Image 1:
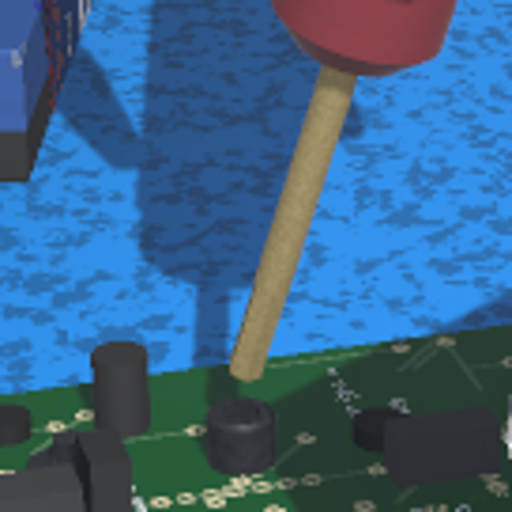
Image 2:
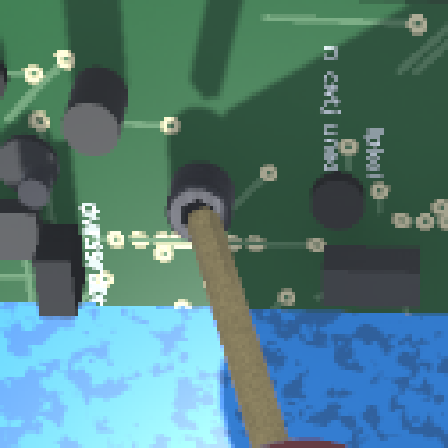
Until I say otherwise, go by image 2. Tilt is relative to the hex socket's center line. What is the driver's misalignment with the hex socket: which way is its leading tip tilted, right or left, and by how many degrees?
Left, 16 degrees
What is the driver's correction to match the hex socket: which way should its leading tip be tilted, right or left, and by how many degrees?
Right, 16 degrees
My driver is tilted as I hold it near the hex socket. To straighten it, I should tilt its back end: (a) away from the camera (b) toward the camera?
b
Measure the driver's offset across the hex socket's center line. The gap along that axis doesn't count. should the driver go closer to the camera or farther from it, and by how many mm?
farther from the camera, 1.6 mm
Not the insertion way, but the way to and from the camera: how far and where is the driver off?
1.6 mm too close to the camera
